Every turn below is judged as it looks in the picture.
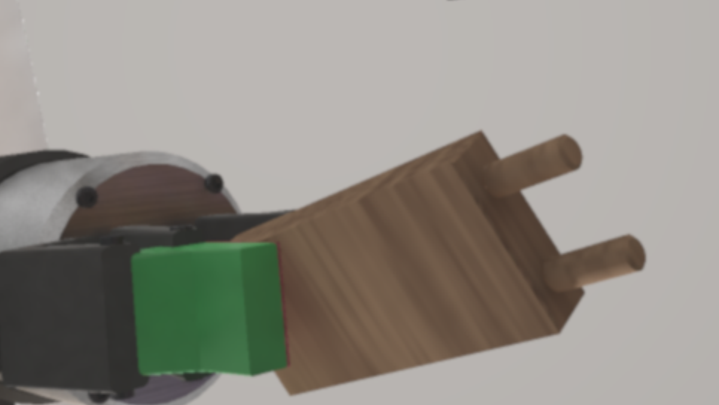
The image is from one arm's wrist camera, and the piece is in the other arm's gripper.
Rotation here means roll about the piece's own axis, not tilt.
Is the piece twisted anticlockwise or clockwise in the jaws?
anticlockwise
